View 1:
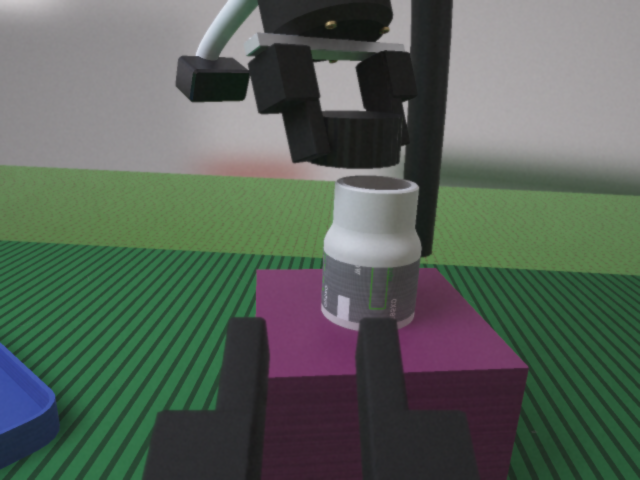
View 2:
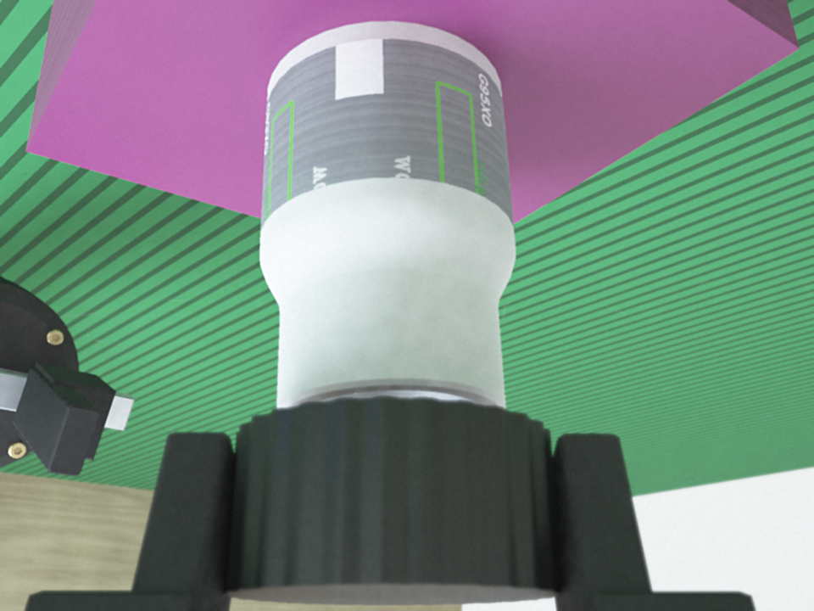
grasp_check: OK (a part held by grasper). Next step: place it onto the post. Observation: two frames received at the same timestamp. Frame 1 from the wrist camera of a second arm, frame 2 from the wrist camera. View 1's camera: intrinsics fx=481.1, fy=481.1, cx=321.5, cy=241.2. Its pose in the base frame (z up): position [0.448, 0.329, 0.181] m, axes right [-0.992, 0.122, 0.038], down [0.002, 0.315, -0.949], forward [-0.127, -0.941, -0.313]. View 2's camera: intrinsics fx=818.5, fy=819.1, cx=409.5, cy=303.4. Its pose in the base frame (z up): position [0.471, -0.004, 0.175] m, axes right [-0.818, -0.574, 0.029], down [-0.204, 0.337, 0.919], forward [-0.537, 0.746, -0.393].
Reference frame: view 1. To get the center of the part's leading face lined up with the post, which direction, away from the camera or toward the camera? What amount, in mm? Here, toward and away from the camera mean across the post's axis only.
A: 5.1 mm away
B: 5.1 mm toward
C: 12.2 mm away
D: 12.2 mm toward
D
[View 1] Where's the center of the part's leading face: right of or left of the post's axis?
left
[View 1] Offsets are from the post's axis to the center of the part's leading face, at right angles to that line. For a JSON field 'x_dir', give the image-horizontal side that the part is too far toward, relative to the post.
left
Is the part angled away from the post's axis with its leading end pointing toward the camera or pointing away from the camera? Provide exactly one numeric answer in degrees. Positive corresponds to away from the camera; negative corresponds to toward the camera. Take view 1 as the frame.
1
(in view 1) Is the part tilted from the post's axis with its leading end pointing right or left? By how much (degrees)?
right, 1°
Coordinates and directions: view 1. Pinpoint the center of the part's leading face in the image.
(352, 160)
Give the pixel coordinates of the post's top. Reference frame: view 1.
(376, 182)
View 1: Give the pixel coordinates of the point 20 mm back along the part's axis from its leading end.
(354, 118)
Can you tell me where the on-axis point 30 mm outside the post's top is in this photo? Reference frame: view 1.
(381, 117)
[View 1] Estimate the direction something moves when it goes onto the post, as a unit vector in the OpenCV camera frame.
[-0.04, 0.95, 0.31]
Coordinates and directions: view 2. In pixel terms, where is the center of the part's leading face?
(394, 440)
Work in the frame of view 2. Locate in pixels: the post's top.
(391, 418)
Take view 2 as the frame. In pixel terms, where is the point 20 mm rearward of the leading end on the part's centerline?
(393, 581)
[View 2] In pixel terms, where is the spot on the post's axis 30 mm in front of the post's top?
(395, 602)
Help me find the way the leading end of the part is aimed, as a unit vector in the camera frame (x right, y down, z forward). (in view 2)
[0.00, -0.92, 0.39]
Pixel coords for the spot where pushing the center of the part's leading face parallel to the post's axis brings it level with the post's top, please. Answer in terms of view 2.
(393, 387)
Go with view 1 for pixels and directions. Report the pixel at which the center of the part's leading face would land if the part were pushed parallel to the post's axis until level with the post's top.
(351, 176)
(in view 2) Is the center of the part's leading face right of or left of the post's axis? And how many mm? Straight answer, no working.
right, 0.3 mm
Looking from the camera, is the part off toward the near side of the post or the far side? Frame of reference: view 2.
Near side
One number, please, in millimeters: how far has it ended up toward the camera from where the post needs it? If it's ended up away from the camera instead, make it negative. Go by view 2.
+17.4 mm
